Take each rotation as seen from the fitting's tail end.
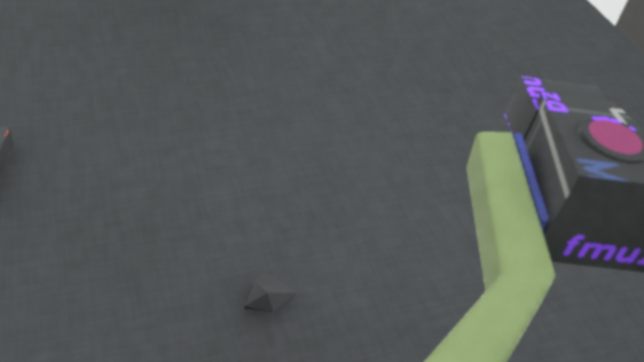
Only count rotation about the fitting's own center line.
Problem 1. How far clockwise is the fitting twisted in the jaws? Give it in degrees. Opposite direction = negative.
9
